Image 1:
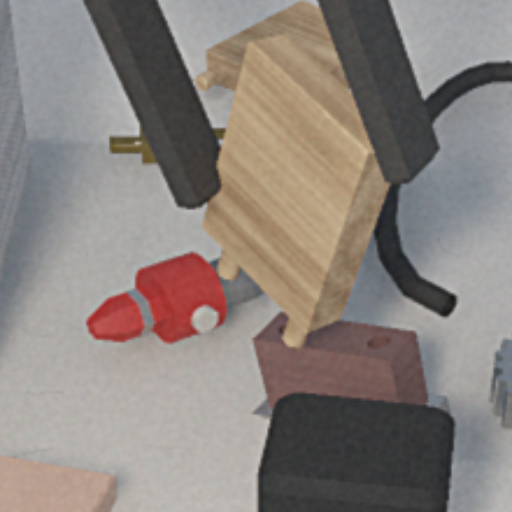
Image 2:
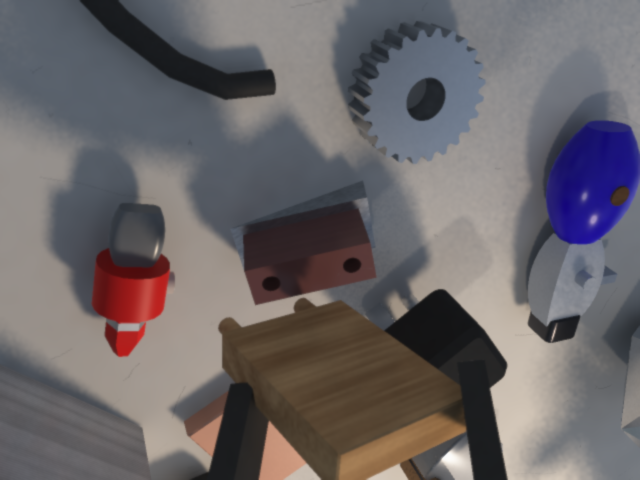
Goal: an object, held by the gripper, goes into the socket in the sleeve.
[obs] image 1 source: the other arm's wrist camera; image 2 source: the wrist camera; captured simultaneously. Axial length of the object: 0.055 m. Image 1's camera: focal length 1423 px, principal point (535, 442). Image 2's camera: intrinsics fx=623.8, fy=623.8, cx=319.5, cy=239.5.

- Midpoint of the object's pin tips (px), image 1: (260, 307)
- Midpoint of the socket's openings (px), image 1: (333, 335)
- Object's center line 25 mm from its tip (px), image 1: (288, 216)
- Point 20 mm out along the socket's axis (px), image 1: (314, 250)
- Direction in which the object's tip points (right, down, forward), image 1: [-0.35, 0.65, 0.68]
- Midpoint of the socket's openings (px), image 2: (311, 274)
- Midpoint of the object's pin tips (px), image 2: (264, 314)
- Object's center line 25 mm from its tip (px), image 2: (319, 363)
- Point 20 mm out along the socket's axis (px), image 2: (321, 324)
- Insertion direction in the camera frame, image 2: [-0.12, -0.54, 0.83]
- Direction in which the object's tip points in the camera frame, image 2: [-0.56, -0.35, 0.75]
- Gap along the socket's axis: 7 mm
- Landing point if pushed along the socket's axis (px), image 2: (262, 297)
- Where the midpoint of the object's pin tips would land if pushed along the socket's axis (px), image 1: (267, 335)

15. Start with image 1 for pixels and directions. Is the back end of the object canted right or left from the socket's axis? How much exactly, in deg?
23° right

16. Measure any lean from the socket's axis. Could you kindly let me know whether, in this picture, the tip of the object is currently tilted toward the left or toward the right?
The tip is tilted toward the left.

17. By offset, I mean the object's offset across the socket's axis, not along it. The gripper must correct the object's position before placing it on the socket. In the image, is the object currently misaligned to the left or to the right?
To the left

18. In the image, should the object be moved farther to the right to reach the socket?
Yes

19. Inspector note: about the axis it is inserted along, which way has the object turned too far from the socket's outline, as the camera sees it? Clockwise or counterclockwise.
clockwise

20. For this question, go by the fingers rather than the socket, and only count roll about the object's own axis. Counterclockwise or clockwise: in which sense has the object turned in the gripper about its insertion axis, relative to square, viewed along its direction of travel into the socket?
Clockwise

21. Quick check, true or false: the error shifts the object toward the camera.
False

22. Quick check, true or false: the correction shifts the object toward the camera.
True

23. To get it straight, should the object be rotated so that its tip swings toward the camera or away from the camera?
Toward the camera

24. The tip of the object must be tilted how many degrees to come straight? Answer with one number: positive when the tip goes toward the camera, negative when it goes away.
+17°

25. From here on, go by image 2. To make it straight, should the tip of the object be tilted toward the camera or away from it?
The tip should be tilted 5° toward the camera.

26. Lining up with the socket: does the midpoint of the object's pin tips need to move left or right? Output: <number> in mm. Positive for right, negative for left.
13

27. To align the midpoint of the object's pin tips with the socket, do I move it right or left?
Right
